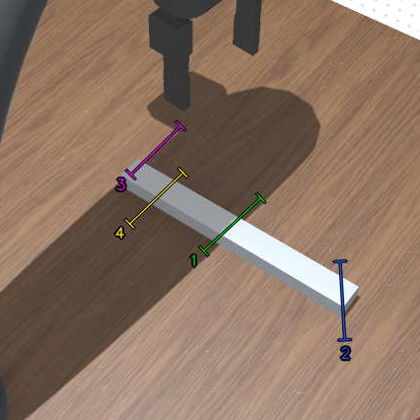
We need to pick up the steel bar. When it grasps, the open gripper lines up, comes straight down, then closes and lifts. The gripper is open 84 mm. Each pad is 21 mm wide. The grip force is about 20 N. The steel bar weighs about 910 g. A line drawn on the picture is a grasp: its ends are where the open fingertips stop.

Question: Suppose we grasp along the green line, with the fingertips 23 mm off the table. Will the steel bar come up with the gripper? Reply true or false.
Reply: false
